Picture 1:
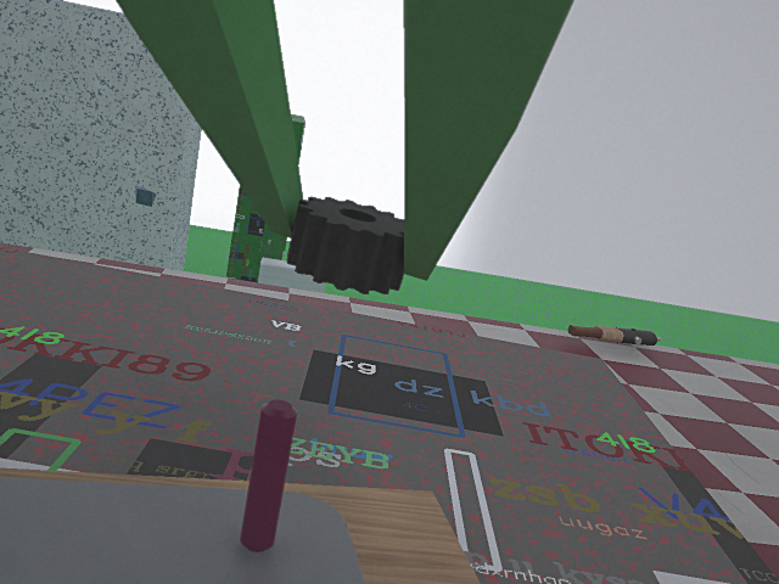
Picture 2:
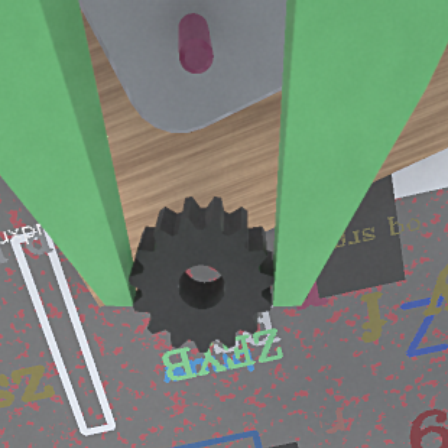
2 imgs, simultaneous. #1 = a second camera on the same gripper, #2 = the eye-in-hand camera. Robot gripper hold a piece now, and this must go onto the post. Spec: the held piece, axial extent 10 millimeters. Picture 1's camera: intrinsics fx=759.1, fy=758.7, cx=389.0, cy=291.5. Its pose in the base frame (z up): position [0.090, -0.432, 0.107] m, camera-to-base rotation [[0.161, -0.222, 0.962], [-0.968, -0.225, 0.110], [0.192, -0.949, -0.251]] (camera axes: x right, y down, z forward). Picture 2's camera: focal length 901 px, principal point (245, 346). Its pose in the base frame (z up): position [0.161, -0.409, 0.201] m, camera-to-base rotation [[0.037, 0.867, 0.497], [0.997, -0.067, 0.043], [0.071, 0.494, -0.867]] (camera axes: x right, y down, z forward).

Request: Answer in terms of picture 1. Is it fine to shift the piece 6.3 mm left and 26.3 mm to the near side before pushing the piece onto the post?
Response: Not yet. Tilt the piece's rear end 3.1° left and 4.4° to the far side, pivoting on its leading end. Then make that move, and slide it straight on.
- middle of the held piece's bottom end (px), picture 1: (344, 270)
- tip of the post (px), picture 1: (280, 405)
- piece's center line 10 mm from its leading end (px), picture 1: (357, 217)
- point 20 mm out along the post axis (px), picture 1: (302, 274)
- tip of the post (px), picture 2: (196, 57)
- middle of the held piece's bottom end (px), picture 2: (204, 261)
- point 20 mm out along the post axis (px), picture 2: (199, 90)
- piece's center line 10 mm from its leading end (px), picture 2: (201, 286)
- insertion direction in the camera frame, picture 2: [-0.07, -0.49, 0.87]
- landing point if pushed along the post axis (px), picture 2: (201, 224)
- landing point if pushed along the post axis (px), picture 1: (329, 351)

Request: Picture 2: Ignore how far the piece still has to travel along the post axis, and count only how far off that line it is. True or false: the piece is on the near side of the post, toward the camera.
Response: False

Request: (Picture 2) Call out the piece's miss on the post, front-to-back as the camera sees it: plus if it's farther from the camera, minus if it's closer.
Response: +27.0 mm
